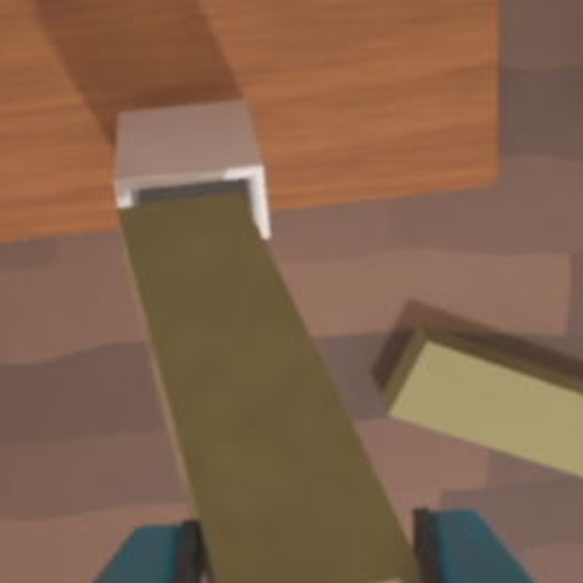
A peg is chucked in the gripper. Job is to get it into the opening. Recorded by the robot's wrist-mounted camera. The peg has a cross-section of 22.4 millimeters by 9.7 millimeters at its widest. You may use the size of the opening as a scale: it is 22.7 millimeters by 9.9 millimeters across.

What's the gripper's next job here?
Tilt the peg's tail end 7 degrees to the left and 5 degrees nearer to the camera, pivoting on its tip. Move the peg 2.3 mm to the right and 0.8 mm further from the camera. Then guide it straight in.
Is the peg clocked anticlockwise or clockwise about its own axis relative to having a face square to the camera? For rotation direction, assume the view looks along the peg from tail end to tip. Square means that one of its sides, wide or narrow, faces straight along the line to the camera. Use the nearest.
clockwise
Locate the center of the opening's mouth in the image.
[193, 210]
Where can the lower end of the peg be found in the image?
[182, 223]
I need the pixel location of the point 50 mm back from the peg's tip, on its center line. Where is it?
[237, 376]
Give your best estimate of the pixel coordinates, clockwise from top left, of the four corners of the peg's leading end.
[116, 208], [241, 191], [244, 238], [123, 255]
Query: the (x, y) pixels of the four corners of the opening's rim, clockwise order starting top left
[129, 192], [250, 178], [256, 227], [137, 241]
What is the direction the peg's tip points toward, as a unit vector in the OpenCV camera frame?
[-0.29, -0.53, 0.80]
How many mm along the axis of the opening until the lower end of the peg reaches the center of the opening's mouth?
8.5 mm
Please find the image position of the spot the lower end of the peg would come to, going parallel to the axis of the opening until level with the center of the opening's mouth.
[180, 206]
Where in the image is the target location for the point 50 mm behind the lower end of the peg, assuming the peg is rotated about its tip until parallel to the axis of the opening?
[191, 356]
